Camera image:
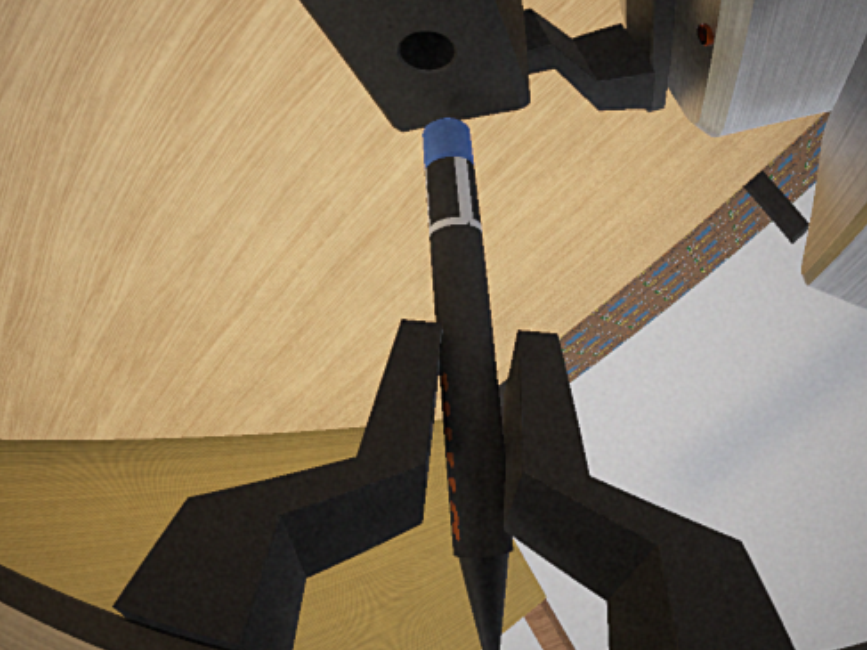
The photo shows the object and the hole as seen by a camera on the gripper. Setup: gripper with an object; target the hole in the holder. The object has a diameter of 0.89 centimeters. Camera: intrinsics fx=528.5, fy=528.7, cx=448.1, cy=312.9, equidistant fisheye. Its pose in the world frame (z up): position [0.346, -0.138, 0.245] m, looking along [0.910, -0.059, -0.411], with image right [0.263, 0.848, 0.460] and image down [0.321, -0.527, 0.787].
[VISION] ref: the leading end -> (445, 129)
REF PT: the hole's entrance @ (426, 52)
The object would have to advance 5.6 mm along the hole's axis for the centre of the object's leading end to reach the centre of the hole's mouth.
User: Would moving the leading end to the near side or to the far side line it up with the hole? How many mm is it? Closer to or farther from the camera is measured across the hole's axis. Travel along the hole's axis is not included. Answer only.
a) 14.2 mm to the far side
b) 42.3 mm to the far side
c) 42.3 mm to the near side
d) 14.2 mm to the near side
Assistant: d

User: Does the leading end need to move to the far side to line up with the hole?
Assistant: No

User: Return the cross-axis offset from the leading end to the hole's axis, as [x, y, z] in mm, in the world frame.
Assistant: [-14.8, 0.5, 0.3]

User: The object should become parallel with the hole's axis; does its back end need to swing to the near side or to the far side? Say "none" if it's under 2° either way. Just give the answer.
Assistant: none

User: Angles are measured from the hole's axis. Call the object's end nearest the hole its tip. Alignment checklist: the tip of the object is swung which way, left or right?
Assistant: left

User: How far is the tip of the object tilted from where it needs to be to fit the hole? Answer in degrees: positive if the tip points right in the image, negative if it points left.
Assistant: -6°

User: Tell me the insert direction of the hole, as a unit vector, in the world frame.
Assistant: [0.00, 0.51, -0.86]

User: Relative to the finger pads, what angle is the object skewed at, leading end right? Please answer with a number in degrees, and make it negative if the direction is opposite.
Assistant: -10

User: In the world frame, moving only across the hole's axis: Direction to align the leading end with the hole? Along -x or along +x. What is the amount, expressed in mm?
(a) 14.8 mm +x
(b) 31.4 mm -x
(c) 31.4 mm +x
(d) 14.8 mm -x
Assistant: d

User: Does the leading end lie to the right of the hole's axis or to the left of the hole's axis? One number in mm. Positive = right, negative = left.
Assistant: 4.3

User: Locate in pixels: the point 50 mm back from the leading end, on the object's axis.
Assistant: (470, 400)

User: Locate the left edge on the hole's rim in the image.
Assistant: (399, 51)

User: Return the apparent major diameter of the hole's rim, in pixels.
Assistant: 55 px

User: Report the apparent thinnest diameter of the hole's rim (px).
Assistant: 39 px

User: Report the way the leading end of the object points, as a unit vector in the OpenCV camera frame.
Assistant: [-0.08, -0.95, 0.30]

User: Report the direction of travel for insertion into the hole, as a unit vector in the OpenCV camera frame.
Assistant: [0.03, -0.95, 0.32]

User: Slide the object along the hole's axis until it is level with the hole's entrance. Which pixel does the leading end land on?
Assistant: (446, 106)
